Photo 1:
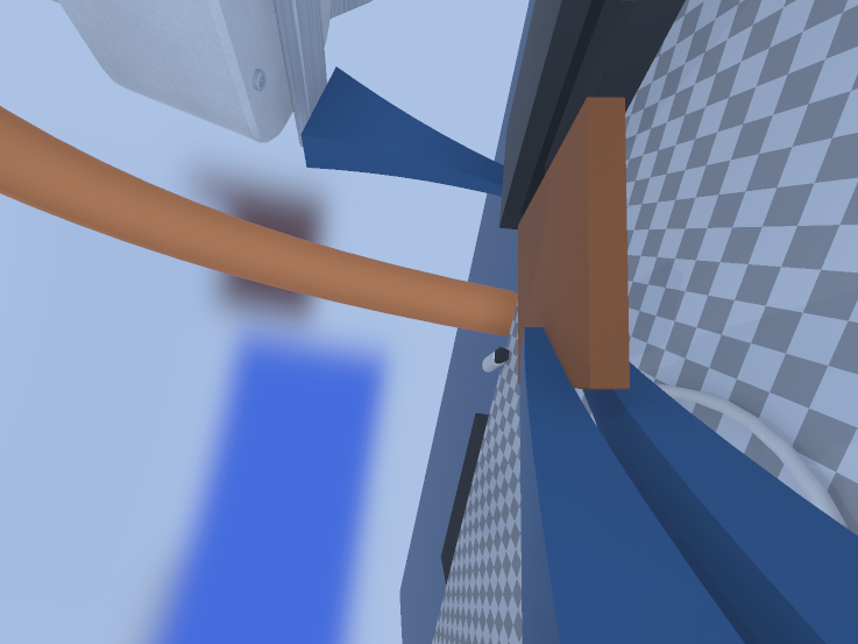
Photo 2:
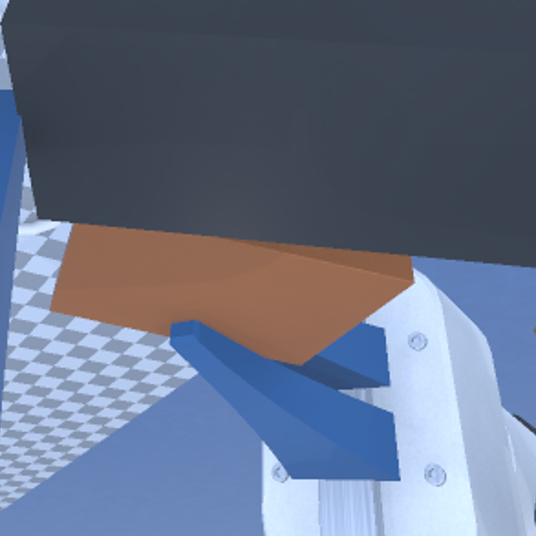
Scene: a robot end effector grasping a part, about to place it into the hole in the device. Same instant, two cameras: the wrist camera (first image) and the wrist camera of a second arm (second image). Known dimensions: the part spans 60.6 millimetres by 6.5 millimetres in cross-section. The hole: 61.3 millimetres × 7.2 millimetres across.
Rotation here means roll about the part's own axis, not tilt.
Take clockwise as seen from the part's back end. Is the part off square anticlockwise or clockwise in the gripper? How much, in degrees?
Anticlockwise, 1°
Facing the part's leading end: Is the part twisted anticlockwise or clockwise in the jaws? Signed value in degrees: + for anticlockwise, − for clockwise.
-1
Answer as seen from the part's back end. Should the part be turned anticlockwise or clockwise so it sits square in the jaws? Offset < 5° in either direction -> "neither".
neither
